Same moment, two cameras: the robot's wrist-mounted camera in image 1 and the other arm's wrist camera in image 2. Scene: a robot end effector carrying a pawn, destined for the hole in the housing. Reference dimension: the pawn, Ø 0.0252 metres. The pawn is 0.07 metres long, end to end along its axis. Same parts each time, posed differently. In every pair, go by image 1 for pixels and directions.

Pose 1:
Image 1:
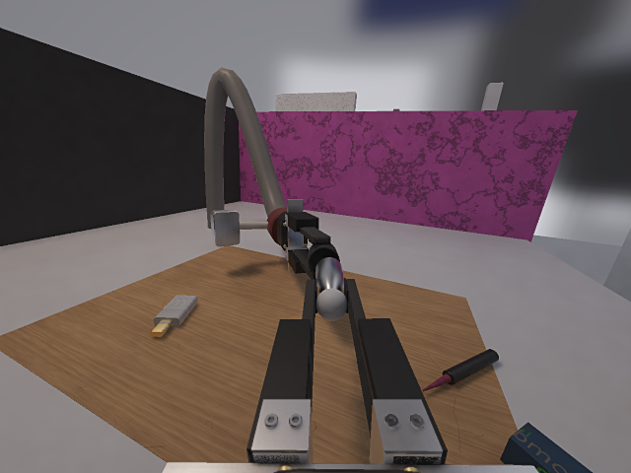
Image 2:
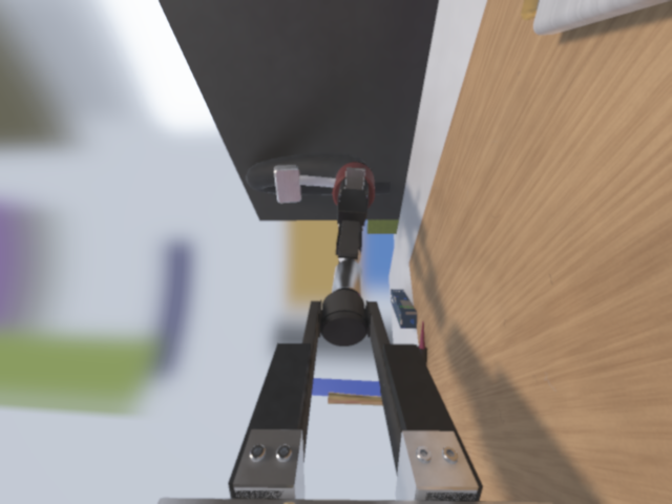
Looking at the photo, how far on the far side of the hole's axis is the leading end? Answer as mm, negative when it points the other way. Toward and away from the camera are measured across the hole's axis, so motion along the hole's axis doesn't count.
3.5
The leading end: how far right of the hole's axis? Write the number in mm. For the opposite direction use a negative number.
3.5
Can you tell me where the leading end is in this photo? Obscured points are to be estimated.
(329,269)
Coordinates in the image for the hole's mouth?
(323,262)
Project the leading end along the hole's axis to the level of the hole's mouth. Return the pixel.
(328,264)
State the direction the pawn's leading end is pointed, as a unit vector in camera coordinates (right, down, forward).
[0.03, -0.31, 0.95]

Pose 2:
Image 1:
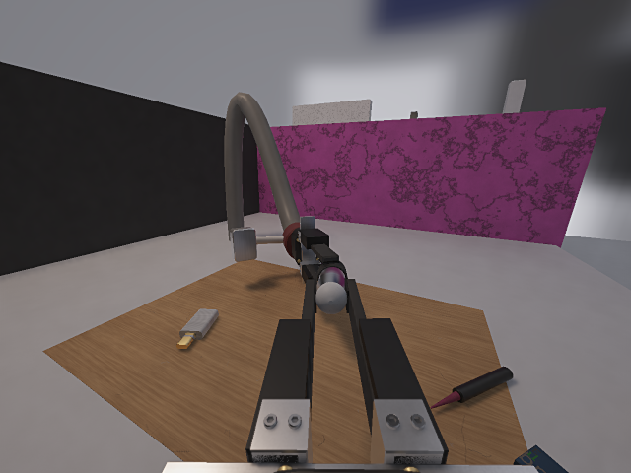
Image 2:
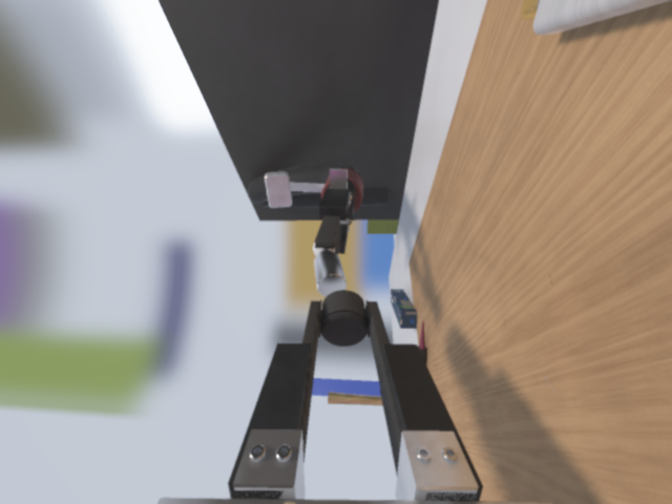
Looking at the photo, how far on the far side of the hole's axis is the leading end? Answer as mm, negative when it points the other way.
-9.1
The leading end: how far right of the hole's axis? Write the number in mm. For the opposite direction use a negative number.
-0.2
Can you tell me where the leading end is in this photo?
(332,279)
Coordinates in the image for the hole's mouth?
(332,280)
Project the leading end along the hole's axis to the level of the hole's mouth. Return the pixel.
(331,272)
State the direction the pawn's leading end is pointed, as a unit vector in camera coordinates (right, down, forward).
[0.09, -0.05, 0.99]

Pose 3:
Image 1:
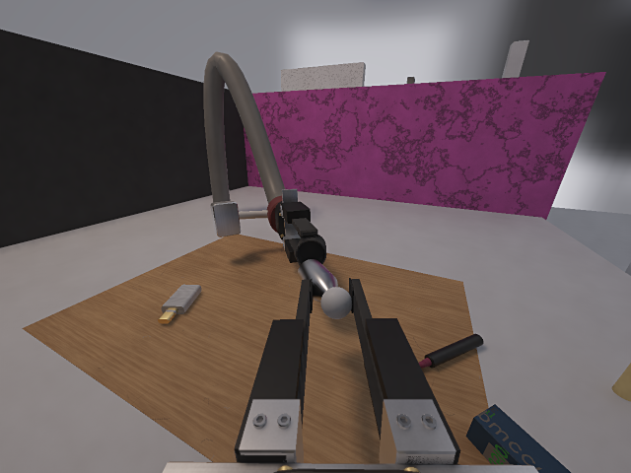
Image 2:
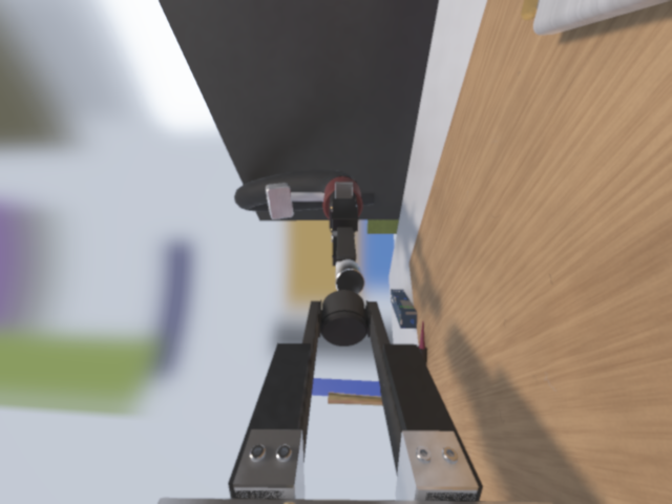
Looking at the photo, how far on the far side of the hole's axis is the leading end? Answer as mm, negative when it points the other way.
6.3
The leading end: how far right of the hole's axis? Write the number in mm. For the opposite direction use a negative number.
1.0
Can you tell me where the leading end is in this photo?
(310,271)
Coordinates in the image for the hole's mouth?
(311,254)
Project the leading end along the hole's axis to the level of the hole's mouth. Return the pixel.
(311,260)
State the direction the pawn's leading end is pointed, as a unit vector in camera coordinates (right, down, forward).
[-0.34, -0.27, 0.90]

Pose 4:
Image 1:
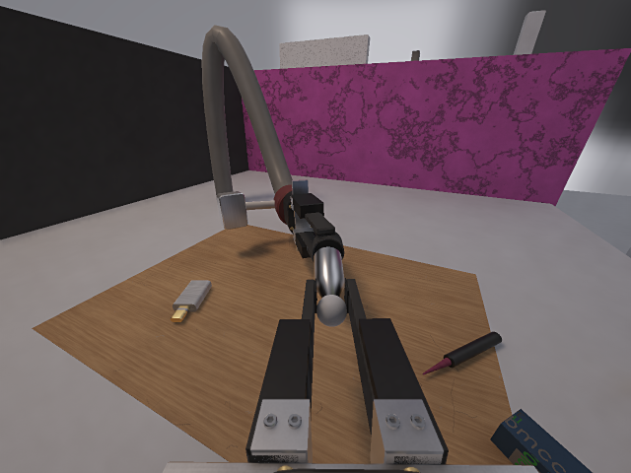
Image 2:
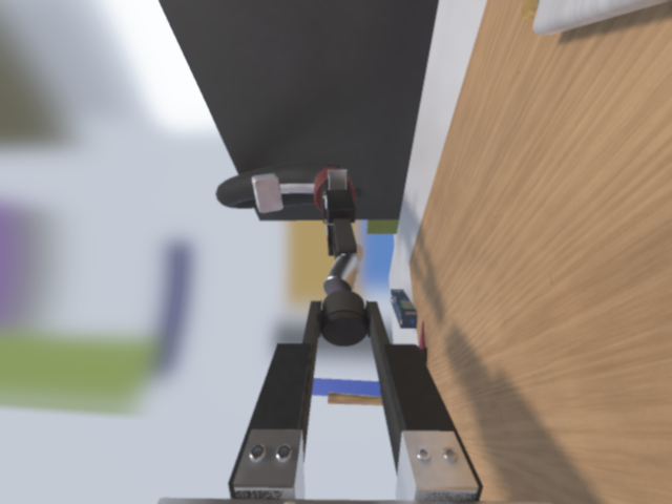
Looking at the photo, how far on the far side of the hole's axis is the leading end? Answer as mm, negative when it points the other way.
-4.7
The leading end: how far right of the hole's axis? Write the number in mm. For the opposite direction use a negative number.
-0.9
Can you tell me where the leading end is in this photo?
(327,257)
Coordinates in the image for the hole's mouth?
(328,253)
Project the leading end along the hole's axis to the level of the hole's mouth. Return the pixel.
(327,249)
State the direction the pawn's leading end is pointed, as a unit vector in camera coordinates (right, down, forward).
[-0.01, -0.61, 0.79]

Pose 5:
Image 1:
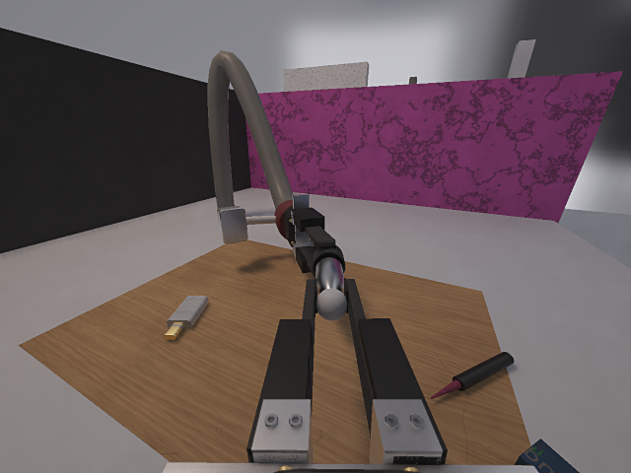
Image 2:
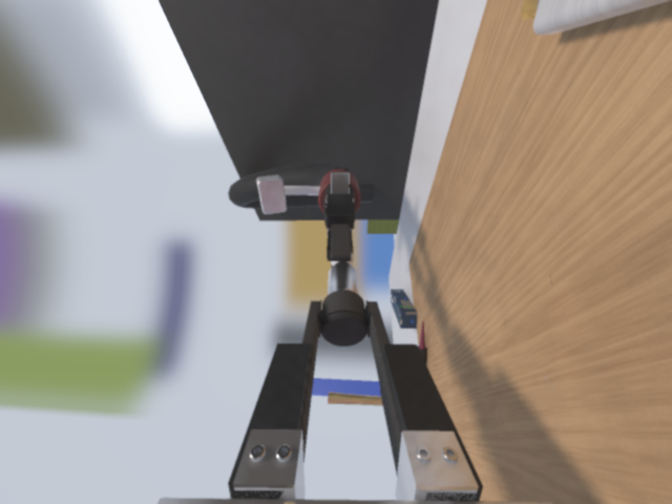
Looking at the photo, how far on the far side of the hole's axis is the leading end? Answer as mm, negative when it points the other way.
0.0
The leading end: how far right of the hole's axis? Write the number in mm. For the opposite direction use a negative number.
0.0
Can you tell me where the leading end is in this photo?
(329,269)
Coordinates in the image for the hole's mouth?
(328,267)
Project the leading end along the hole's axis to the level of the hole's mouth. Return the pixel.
(328,267)
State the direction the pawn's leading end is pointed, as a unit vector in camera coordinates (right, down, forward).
[0.03, -0.31, 0.95]
